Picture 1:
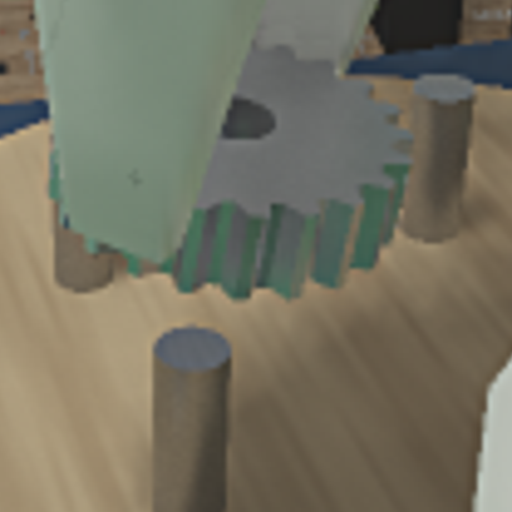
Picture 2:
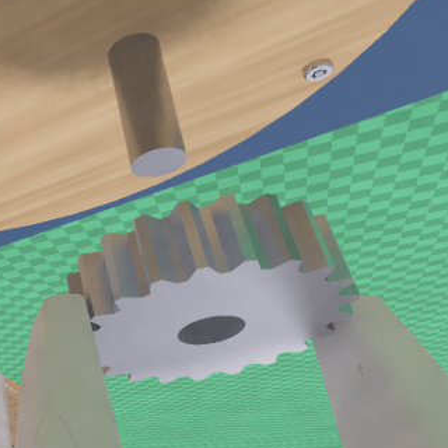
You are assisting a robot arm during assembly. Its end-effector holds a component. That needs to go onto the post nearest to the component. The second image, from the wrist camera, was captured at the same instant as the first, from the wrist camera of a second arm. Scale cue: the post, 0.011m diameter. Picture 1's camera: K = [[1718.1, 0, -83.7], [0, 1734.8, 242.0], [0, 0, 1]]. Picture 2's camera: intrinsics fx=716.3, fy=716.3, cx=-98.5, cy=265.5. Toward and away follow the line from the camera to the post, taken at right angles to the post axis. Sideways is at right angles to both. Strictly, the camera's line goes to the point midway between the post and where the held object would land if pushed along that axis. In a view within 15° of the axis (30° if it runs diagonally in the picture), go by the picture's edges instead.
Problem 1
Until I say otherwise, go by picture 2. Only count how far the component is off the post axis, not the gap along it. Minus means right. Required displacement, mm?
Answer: 1.7 mm
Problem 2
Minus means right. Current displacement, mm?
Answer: -1.7 mm
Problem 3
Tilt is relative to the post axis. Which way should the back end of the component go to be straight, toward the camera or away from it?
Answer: Away from the camera, by 7°.
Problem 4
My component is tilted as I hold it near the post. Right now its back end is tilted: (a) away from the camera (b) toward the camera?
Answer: b
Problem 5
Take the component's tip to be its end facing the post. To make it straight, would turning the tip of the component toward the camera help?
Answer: Yes
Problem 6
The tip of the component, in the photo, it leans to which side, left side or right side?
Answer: left
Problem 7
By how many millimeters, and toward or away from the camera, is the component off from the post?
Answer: 2.9 mm toward the camera.
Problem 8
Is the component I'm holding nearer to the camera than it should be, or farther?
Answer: It's nearer than it should be.
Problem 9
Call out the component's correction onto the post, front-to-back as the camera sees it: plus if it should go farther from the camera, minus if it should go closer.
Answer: +2.9 mm
